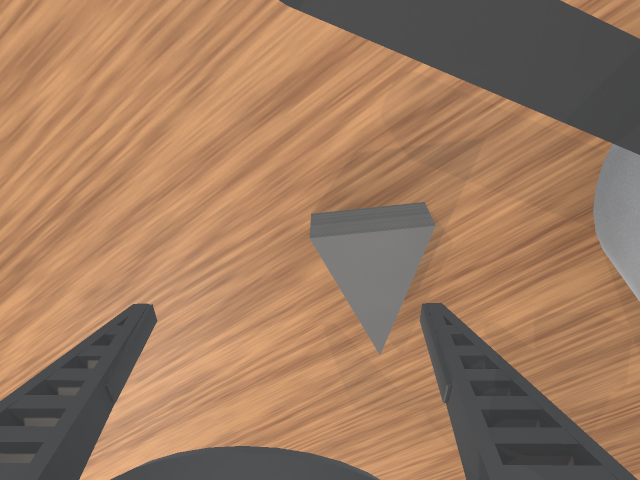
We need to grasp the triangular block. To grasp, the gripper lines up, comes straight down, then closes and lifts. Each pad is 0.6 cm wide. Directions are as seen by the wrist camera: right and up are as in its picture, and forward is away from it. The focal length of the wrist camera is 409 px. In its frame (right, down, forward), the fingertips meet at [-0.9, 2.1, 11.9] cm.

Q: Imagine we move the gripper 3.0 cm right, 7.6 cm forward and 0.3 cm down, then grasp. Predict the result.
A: It's held firmly, and lifts cleanly.

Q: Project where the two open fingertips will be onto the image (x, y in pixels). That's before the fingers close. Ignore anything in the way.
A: [282, 290] and [443, 289]

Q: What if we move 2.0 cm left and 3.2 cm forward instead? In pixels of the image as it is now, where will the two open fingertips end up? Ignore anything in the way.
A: [136, 296] and [344, 296]
